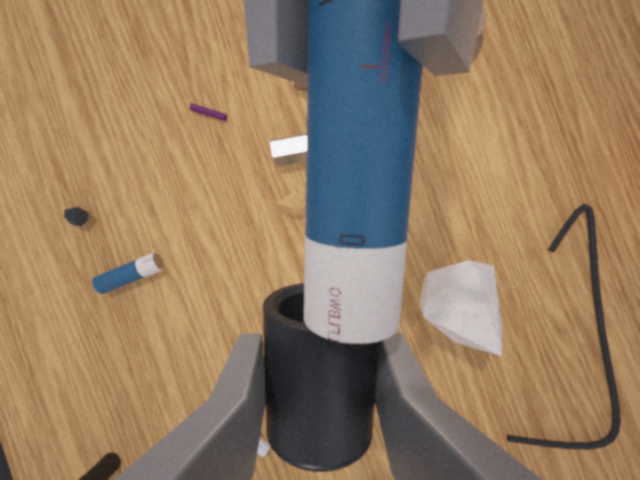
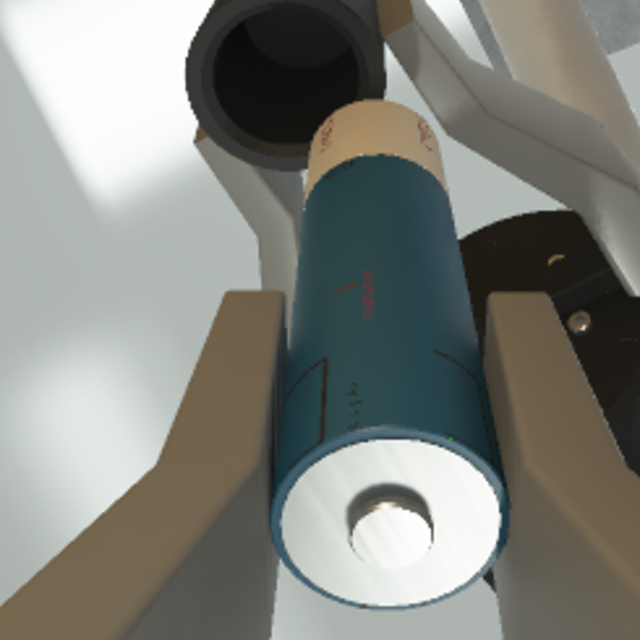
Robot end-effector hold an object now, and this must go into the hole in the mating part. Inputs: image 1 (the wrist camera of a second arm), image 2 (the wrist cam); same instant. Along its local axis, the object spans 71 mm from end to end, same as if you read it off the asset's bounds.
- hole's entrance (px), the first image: (321, 301)
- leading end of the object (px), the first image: (350, 320)
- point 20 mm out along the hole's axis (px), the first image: (322, 230)
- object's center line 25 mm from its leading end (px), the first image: (356, 208)
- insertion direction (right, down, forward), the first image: [-0.01, 0.97, 0.25]
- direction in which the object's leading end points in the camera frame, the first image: [-0.02, 0.97, 0.26]
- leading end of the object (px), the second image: (375, 158)
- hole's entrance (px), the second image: (285, 82)
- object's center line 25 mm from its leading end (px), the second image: (378, 243)
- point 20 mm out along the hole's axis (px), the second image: (272, 135)
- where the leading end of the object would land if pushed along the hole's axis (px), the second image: (374, 149)
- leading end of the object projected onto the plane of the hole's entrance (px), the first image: (350, 333)
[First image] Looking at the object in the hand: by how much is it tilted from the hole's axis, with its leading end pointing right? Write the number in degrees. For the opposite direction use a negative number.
-0.6
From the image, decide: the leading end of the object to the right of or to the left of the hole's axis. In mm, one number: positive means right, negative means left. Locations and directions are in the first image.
7.4
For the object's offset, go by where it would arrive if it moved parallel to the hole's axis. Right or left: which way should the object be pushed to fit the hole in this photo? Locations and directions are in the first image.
It should be pushed to the left.
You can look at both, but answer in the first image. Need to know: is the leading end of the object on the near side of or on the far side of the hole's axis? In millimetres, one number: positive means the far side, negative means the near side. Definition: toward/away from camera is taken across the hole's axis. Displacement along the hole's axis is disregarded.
-17.1
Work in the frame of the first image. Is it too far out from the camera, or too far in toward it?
Too far in toward the camera, 17.1 mm.
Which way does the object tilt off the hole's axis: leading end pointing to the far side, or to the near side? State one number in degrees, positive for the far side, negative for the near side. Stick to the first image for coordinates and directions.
0.5
